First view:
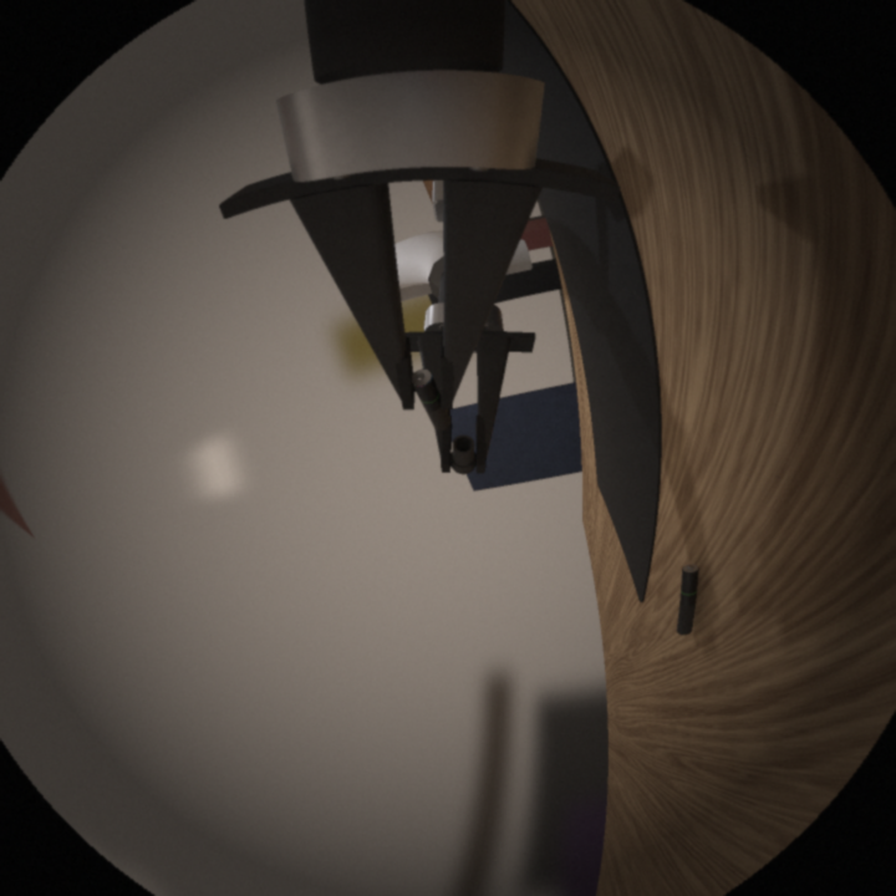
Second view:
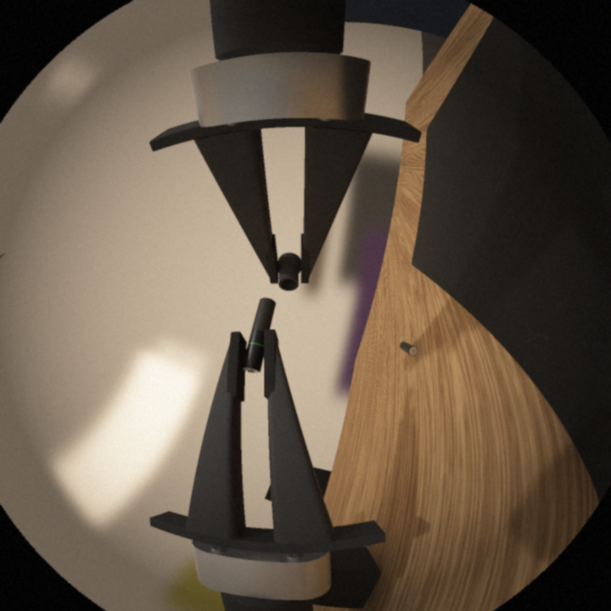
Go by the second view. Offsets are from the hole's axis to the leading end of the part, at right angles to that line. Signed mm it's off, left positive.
13 mm
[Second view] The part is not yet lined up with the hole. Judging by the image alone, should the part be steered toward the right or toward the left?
Toward the right
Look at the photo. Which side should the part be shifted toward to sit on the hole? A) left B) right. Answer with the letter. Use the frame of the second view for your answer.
B
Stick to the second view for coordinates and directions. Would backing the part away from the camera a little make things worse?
No
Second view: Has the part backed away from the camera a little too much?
No
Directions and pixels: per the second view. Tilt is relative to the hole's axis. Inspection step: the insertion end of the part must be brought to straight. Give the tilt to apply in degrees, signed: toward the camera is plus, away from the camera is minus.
-8.3°
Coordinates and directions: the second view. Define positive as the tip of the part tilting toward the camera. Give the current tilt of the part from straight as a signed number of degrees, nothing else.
8.3
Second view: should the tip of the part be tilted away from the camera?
yes
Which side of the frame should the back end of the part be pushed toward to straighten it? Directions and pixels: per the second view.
Right
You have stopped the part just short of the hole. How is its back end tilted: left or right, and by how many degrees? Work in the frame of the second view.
Left, 8.2°
